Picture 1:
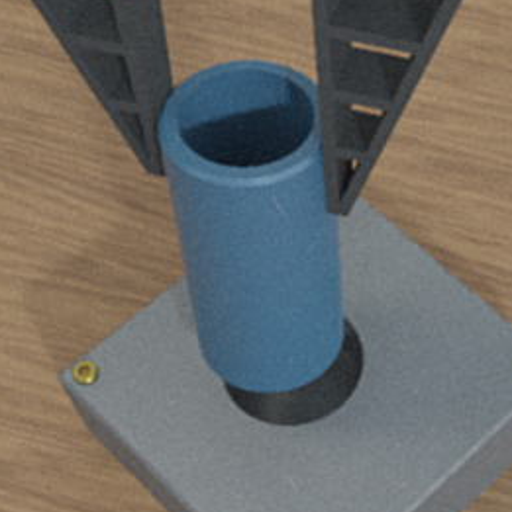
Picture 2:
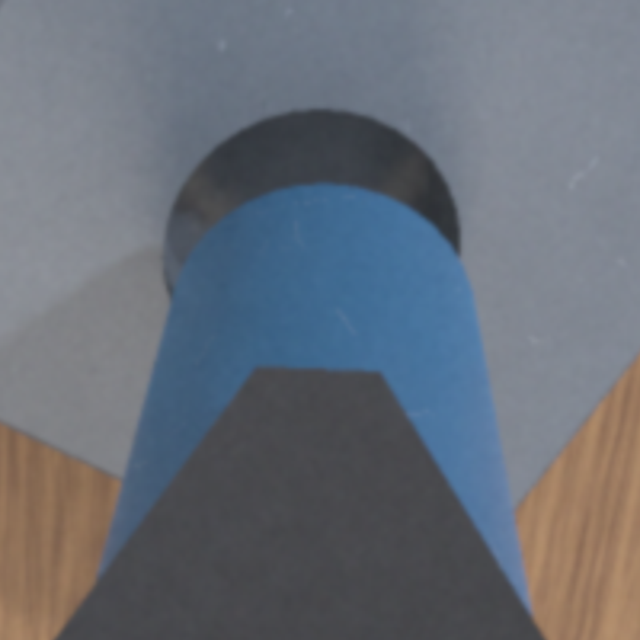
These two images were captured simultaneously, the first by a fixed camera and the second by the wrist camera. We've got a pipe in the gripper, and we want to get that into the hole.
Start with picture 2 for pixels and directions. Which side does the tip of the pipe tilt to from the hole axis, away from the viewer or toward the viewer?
away

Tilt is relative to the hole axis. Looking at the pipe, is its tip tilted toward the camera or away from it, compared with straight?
away

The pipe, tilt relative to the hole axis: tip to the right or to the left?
right

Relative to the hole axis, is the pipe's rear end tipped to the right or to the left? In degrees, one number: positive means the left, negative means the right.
7

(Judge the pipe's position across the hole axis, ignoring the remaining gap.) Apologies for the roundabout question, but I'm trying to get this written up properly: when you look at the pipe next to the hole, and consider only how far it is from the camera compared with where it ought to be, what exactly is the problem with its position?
It's too far from the camera

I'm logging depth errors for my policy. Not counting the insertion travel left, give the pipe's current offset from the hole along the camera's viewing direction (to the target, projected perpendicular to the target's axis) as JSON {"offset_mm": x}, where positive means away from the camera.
{"offset_mm": 3.7}

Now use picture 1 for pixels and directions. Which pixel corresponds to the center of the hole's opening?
(292, 360)

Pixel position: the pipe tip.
(271, 332)

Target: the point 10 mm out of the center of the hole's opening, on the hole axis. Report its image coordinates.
(288, 343)

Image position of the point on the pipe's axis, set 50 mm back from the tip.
(255, 199)

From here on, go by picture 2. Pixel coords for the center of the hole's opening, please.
(311, 256)

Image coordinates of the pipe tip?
(321, 331)

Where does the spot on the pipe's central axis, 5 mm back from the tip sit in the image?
(320, 349)

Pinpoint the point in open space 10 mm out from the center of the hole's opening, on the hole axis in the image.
(321, 288)

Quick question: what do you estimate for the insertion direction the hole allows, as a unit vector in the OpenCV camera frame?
[-0.04, -0.48, 0.87]

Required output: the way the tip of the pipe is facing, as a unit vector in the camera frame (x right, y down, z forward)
[0.10, -0.47, 0.88]

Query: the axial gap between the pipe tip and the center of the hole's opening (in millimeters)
13.5 mm

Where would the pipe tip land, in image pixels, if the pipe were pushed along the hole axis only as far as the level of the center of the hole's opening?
(308, 286)

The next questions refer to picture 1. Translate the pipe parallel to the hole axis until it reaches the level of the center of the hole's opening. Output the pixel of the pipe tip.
(277, 356)

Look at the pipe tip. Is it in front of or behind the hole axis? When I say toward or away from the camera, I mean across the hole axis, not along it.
behind
